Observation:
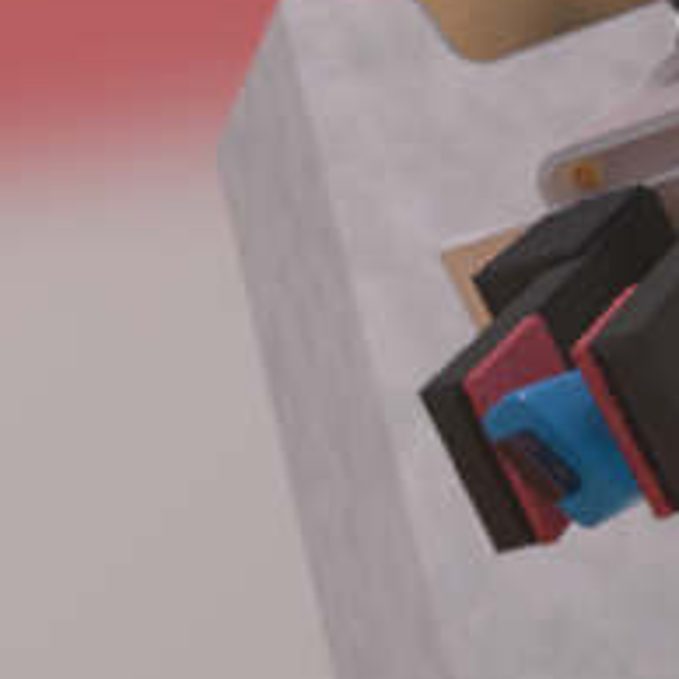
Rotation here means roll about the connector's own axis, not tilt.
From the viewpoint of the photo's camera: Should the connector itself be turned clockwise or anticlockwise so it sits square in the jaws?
Clockwise
